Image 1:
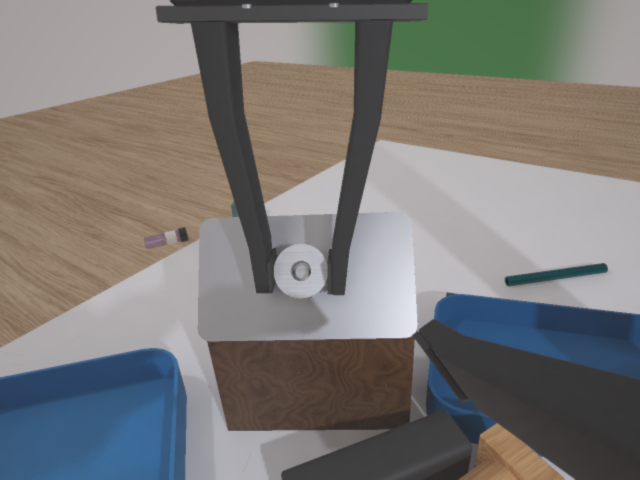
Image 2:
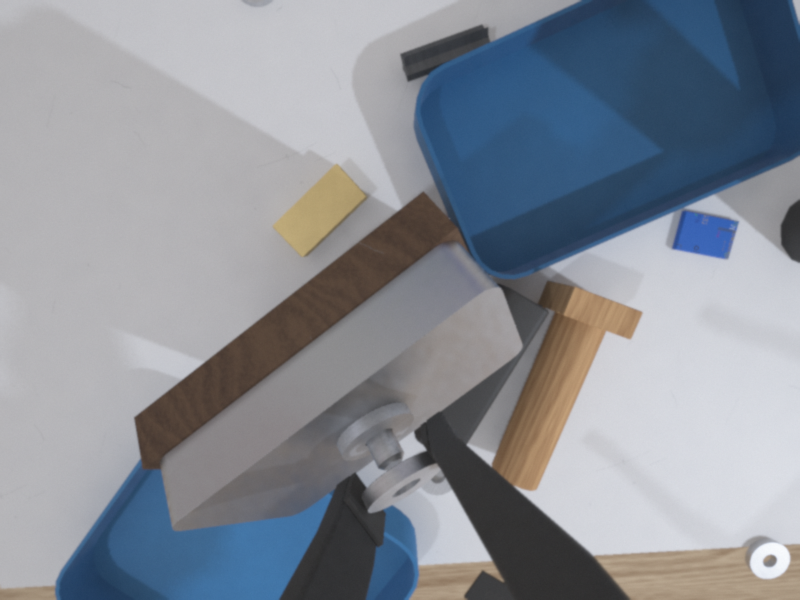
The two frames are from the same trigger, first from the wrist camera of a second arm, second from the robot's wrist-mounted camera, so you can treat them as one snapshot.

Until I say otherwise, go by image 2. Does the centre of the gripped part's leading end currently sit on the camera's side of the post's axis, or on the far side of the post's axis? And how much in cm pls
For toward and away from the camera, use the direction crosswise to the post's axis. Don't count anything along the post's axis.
Camera's side, 0.01 cm
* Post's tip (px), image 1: [302, 272]
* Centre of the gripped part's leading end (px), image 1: [301, 271]
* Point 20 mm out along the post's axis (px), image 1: [297, 269]
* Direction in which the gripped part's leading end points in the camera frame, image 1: [0.05, 0.15, 0.99]
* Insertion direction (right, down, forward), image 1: [0.05, 0.15, 0.99]
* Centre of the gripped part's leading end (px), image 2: [399, 474]
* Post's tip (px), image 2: [393, 464]
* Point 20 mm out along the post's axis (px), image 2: [424, 524]
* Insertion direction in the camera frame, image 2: [-0.49, -0.70, 0.52]
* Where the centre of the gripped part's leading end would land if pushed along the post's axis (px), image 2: [394, 464]
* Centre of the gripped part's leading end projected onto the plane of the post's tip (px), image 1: [302, 272]
